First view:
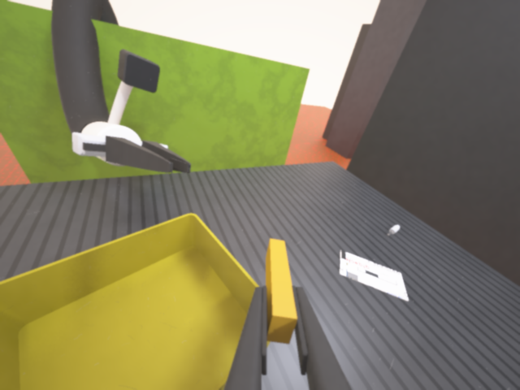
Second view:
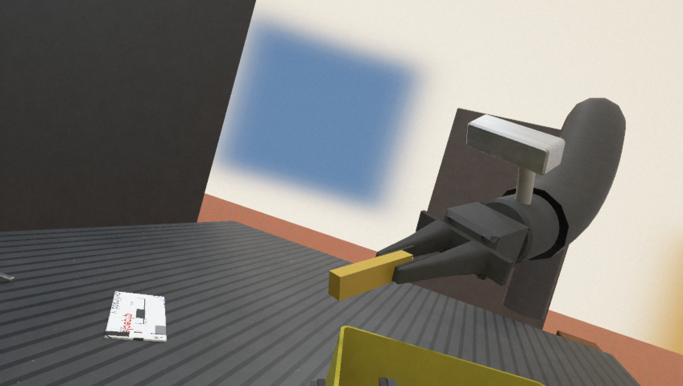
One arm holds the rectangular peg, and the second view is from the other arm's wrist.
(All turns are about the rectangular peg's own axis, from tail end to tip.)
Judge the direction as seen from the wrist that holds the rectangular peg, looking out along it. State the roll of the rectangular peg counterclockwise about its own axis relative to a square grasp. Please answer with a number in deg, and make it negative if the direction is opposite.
-11.1
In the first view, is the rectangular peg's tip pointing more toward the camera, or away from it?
Away
